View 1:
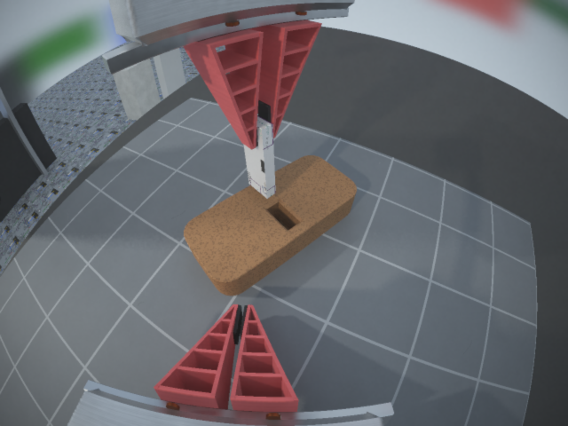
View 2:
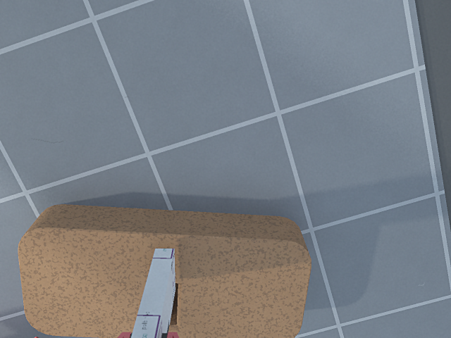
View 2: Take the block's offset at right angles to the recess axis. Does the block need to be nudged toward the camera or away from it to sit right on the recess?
Away from it
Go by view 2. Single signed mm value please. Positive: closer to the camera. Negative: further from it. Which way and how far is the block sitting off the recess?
21.3
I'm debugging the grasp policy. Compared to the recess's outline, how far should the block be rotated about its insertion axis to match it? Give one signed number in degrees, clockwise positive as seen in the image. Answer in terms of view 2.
3°
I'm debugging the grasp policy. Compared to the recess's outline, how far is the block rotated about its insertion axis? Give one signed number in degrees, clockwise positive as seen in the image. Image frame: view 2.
-3°
